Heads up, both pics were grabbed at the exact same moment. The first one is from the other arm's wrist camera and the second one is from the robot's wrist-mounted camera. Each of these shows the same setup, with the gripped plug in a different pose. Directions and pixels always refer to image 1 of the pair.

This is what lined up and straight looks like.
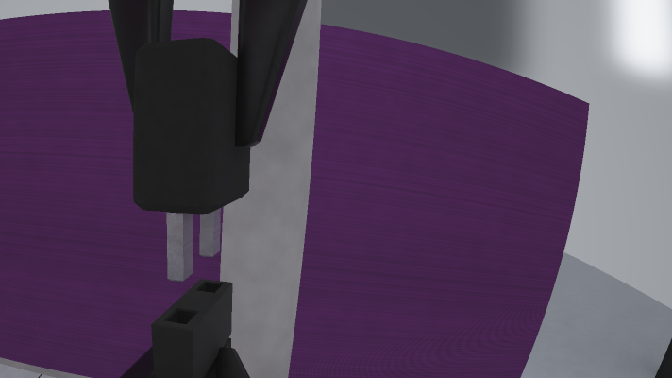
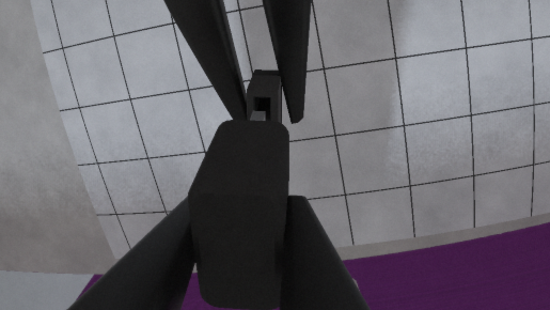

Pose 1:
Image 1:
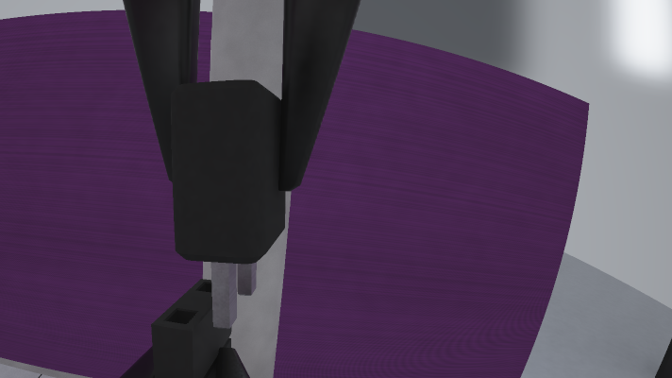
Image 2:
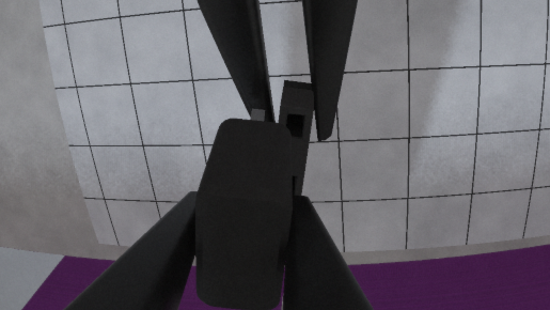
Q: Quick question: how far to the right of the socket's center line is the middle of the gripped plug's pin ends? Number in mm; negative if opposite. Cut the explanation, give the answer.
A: 10.8

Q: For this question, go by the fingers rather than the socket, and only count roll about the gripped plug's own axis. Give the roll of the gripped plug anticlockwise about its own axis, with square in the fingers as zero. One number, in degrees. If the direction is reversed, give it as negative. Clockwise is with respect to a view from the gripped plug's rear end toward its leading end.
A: -6

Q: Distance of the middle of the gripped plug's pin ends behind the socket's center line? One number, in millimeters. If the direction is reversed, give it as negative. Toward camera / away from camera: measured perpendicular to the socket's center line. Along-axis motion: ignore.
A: -4.8
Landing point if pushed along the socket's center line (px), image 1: [237, 307]

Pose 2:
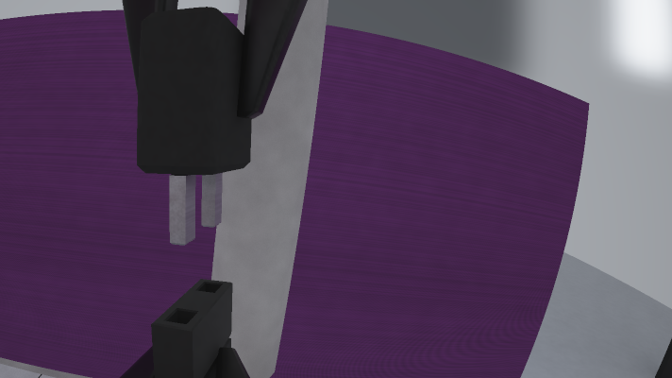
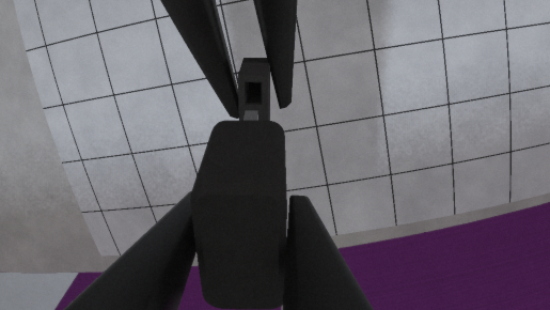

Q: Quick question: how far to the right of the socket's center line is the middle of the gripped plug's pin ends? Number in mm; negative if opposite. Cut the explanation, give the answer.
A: 0.4

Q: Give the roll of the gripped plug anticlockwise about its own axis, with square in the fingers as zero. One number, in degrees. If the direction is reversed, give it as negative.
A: 0

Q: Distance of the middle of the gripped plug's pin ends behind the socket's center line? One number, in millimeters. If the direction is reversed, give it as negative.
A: 2.6
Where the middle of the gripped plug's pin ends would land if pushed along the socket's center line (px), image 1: [198, 296]

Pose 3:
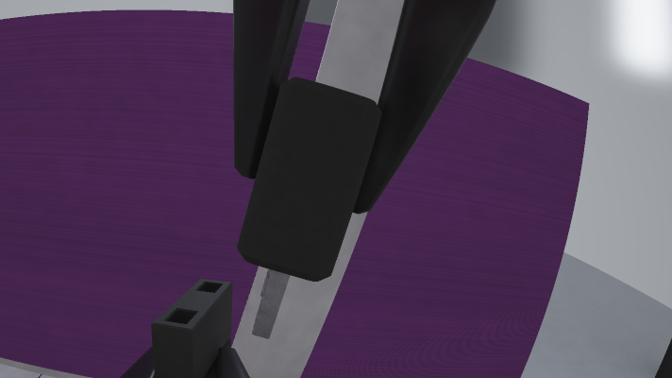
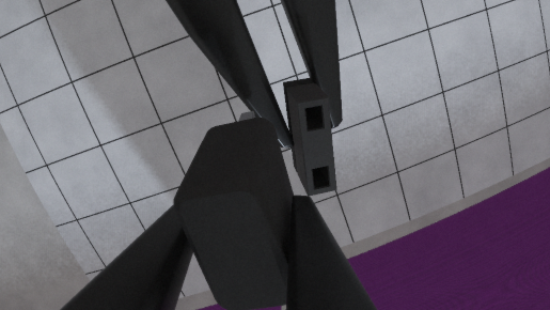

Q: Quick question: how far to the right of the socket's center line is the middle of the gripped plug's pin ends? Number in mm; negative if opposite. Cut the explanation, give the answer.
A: 17.8

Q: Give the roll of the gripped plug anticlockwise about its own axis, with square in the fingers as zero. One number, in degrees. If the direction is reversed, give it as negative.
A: 14

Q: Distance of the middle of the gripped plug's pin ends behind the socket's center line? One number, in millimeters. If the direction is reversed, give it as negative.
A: -8.4
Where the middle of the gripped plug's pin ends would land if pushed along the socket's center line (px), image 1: [264, 314]

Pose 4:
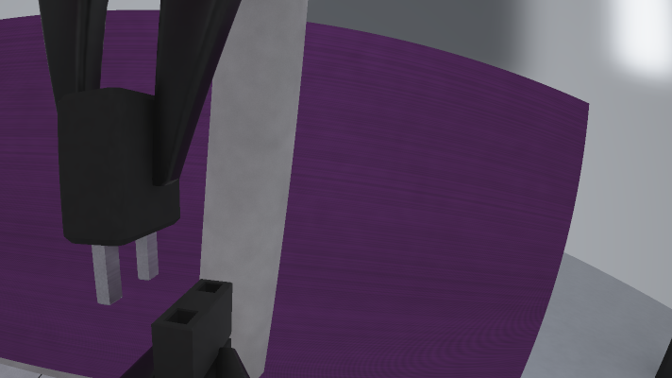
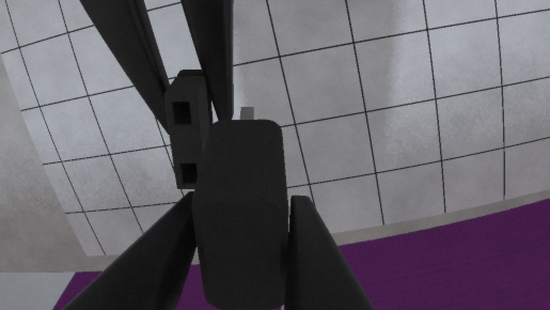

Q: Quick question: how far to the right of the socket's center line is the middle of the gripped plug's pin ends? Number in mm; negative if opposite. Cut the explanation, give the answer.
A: -18.4

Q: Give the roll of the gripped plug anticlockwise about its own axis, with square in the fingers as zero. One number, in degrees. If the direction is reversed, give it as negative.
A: 0

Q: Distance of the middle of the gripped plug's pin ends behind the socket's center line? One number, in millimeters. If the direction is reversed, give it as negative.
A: 9.5
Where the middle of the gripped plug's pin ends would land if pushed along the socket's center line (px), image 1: [131, 289]

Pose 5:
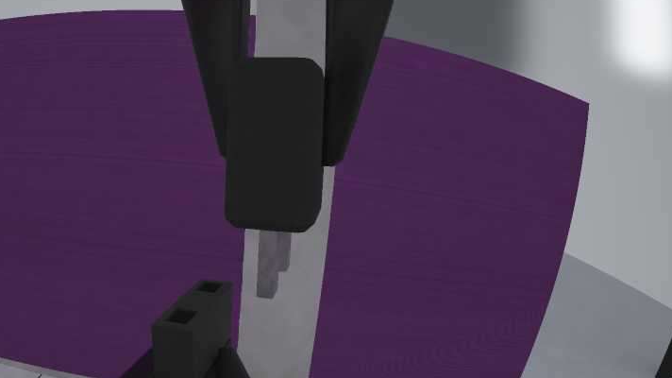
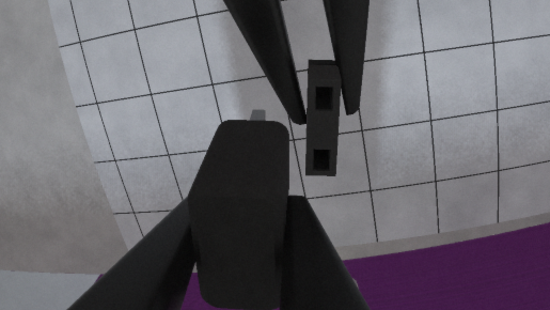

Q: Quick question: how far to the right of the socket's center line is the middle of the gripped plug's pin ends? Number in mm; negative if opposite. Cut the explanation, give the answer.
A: 20.7

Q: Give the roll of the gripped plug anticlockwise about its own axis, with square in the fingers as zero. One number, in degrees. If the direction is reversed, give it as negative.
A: 0

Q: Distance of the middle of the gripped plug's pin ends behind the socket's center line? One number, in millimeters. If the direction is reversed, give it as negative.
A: -0.4
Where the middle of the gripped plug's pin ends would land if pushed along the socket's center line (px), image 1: [273, 302]
